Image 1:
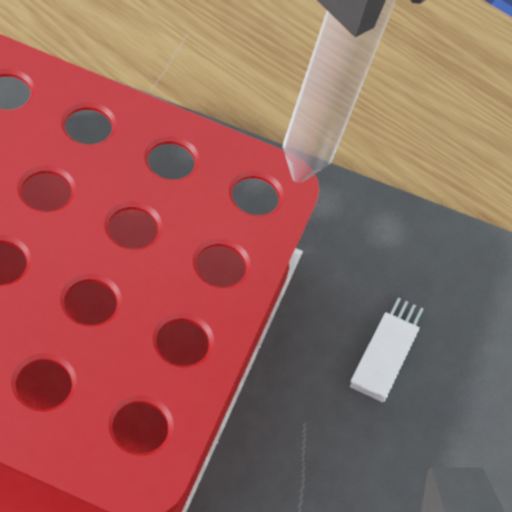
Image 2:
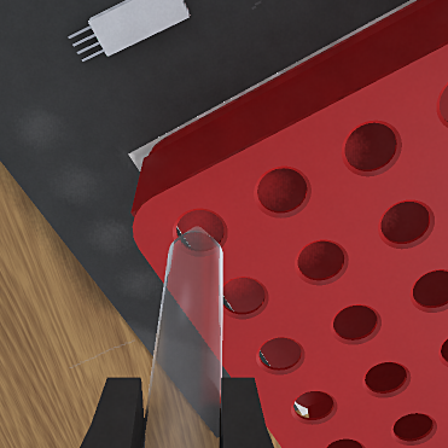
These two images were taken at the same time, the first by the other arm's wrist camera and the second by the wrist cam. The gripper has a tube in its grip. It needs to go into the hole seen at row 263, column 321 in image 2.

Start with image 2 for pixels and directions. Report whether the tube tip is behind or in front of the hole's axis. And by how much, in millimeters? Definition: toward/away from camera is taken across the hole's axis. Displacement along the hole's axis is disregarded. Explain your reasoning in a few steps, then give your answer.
Image 2: tip at (197, 232), hole at (321, 263)
Image 1: tip at (298, 177), hole at (133, 225)
Let g be the gap along the axis, d the offset away from image 2's camera, and s the offset to the right in image 2
s ≈ -31.8 mm
In image 2 it looks -14.9 mm out along the axis: 0.55 g + 0.83 d + 0.13 s = -14.9
In image 1 it looks 40.6 mm across the axis (right is positive): -0.77 d - 0.64 s = 40.6
Solving: g = 20.1 mm, d = -26.3 mm
Answer: in front, 26.3 mm

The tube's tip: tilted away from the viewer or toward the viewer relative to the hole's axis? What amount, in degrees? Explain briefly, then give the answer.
If it were straight, the tube would be seen about 29° from end-on
It's seen about 29° from end-on
Its back end leans 29 - 29 = 0°
Answer: 0°

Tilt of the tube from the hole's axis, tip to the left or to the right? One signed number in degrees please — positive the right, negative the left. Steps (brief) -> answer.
Tip at (197, 232)
50 mm back along its center line: (187, 364)
If it were straight, that would be at (191, 365)
The difference has a component of 3.7 px to the left
At about 5.39 px/mm, that's 3.7 / 5.39 = 0.7 mm
Its back end leans asin(0.7 / 50) = 1° that way, so its tip points to the right
Answer: +1

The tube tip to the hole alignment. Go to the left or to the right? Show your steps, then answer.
Tip at (197, 232), hole at (321, 263)
Gap along the axis ≈ 19.9 mm
Pushed straight in, it lands at (199, 196)
Its miss has a component of 113.3 px to the left
Scale that way ≈ 3.57 px/mm
Offset = 113.3 / 3.57 = 31.7 mm
Answer: right
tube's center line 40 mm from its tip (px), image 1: (337, 69)
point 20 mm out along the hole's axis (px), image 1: (138, 180)
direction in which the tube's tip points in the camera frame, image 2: [0.03, -0.53, 0.84]
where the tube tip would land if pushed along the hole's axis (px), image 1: (283, 221)

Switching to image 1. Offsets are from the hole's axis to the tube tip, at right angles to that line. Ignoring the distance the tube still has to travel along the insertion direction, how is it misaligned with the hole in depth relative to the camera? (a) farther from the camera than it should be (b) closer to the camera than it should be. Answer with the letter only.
a

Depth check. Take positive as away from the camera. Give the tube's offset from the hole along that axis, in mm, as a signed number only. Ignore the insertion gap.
+12.6
